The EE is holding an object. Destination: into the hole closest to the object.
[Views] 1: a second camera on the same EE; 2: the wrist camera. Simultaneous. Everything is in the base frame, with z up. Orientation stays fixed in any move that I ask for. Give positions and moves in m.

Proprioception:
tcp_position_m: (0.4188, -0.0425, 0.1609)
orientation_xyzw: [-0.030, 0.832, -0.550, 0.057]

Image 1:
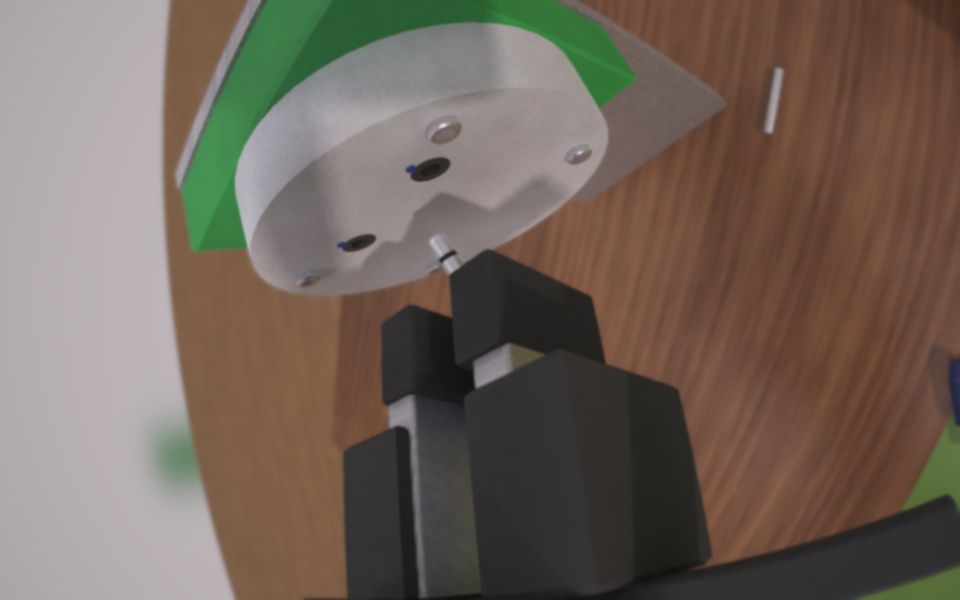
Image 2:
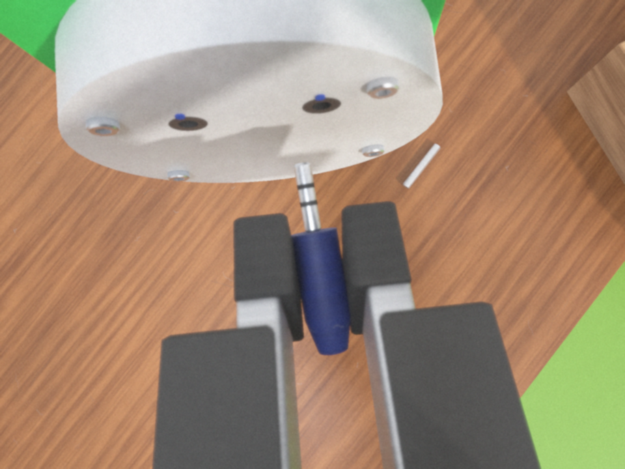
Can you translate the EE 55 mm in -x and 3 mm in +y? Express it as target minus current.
(-0.0550, 0.0030, 0.0000)
